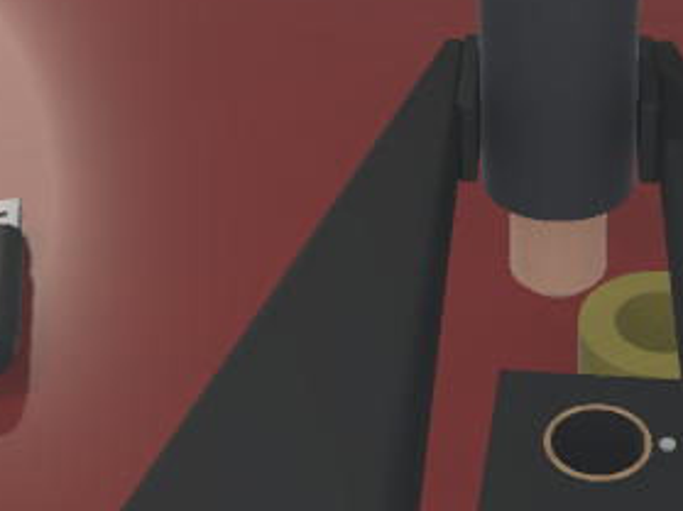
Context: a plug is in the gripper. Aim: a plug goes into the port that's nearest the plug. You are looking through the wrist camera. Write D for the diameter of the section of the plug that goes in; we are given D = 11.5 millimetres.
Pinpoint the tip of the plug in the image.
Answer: (558, 276)
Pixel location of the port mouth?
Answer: (597, 441)
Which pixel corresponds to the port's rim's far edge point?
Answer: (597, 409)
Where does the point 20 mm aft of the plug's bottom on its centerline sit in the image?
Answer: (558, 133)
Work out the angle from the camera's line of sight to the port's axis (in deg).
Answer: 48
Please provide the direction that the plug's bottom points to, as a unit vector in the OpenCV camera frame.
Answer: [0.00, 0.92, 0.39]
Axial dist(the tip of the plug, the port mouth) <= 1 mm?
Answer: No
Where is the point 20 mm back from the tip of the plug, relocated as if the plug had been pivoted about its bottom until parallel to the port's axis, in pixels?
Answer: (559, 133)
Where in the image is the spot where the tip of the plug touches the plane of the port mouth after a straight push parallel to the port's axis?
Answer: (556, 437)
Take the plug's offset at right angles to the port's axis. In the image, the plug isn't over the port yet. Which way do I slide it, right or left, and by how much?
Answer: Right, 5.2 mm
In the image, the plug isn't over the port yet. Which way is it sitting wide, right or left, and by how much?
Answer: Left, 5.2 mm
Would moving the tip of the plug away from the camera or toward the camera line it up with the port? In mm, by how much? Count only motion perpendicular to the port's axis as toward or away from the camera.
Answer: 0.5 mm toward
